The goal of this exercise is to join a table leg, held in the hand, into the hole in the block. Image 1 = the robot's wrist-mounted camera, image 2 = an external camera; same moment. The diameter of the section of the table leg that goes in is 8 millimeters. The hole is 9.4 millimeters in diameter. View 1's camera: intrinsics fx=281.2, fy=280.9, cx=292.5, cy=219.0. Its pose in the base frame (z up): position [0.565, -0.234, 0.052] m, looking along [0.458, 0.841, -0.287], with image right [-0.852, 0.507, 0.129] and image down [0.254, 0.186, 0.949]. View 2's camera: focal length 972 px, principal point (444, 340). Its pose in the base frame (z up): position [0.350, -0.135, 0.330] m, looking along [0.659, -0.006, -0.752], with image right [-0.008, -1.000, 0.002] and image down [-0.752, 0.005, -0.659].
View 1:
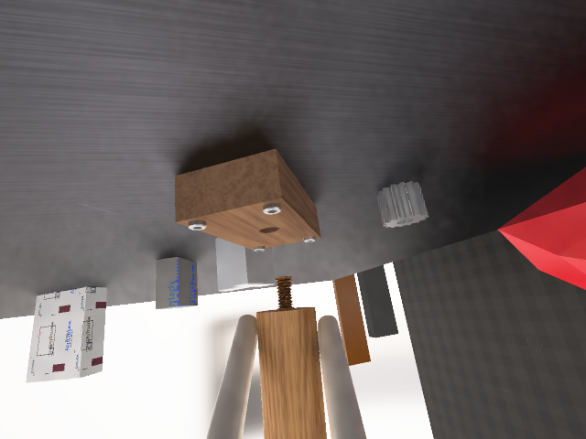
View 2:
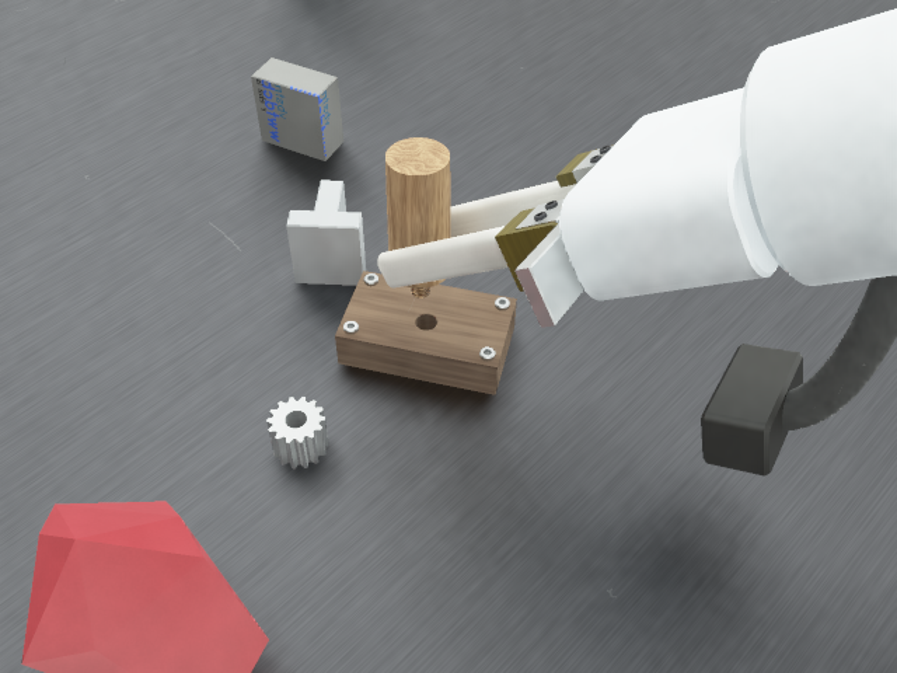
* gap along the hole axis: 21.8 mm
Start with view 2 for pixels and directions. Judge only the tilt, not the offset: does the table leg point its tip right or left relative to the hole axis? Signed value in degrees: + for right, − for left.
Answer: 0
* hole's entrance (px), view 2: (426, 321)
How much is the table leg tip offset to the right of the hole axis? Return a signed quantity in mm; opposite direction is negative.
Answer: -2.1
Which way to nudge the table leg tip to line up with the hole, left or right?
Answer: right
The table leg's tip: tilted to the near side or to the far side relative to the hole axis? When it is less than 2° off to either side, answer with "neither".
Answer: near side
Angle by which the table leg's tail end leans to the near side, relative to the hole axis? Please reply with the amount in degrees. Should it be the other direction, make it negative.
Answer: -3
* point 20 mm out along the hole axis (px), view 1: (274, 274)
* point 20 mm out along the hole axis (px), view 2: (425, 289)
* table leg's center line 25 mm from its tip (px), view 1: (288, 338)
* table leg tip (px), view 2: (420, 292)
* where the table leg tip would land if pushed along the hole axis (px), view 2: (421, 327)
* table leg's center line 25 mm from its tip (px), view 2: (419, 245)
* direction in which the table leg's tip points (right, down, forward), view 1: [-0.09, -0.96, 0.26]
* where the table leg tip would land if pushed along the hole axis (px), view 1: (277, 229)
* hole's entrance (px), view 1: (269, 230)
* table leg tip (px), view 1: (283, 277)
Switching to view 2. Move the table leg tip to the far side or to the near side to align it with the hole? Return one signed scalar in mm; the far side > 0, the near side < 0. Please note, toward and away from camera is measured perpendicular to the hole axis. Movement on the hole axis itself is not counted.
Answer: +3.1
